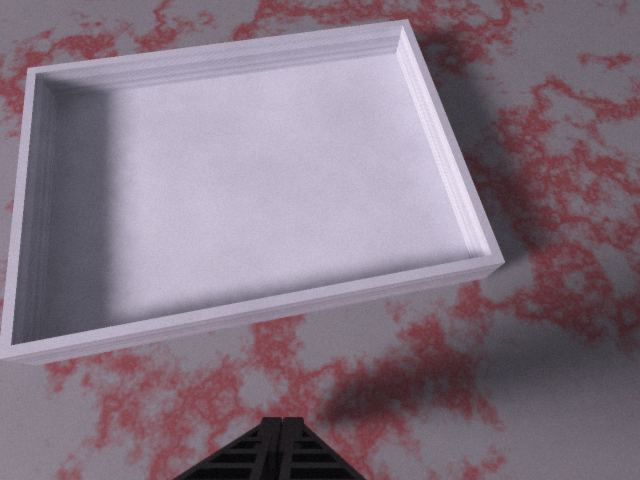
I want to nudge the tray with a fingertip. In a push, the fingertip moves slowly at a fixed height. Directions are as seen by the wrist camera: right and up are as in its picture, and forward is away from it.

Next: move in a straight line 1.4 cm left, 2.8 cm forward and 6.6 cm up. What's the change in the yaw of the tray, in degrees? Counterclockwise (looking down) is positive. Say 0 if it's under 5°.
0

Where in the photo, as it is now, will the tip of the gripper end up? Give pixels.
(255, 242)

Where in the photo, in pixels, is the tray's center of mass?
(248, 174)

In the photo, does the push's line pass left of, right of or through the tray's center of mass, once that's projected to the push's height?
Through it

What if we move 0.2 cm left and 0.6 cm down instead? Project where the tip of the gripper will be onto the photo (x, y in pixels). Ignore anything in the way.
(278, 454)
